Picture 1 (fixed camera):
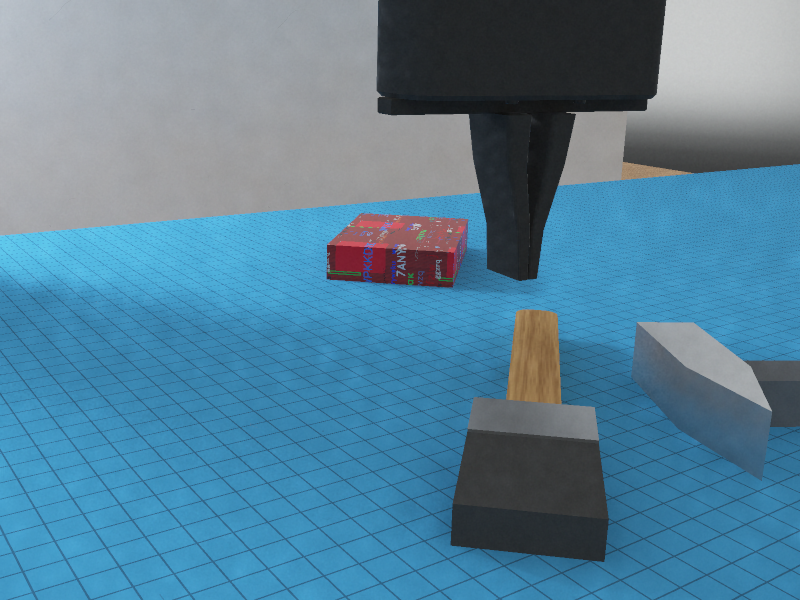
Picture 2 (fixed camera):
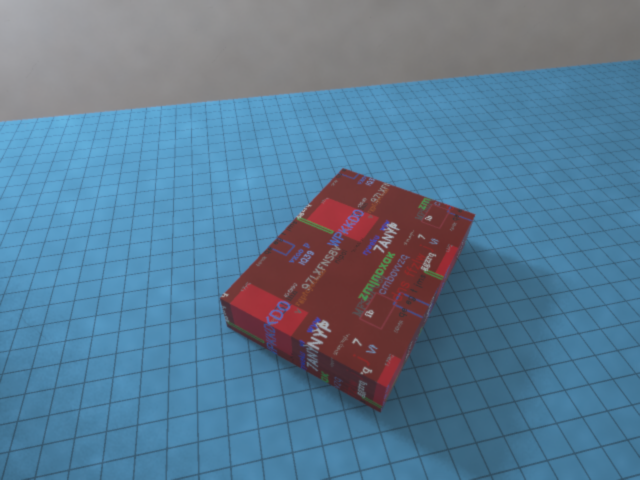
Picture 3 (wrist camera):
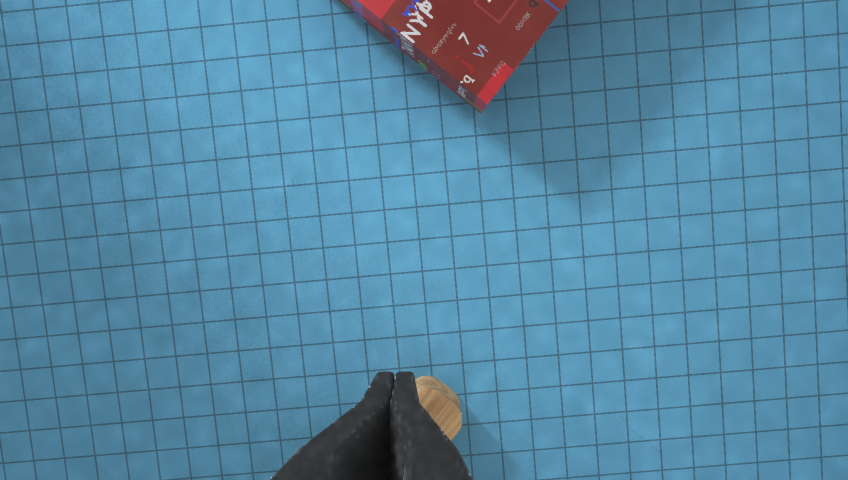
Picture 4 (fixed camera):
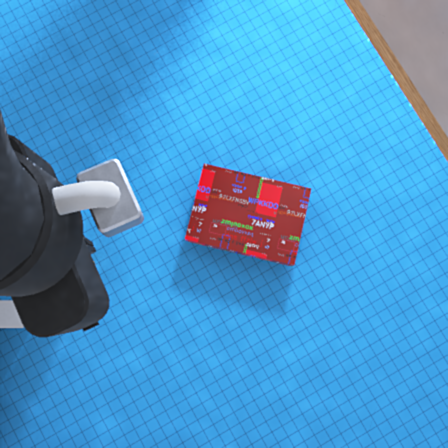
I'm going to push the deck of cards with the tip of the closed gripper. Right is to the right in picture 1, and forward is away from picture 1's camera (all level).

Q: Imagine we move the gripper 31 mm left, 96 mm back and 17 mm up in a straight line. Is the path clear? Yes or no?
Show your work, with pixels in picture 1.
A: Path of the gripper's tip: [511, 273] to [454, 292]
Height above the table: 30 mm to 47 mm
Nothing is in the way.
Answer: Yes
